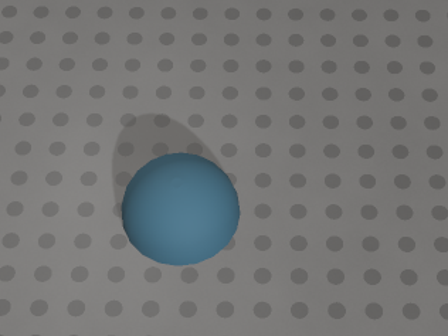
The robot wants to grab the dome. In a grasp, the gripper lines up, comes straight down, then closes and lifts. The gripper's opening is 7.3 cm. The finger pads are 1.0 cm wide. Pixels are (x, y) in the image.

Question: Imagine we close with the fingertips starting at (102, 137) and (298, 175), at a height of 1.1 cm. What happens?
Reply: A finger catches its edge, and pushes it aside.
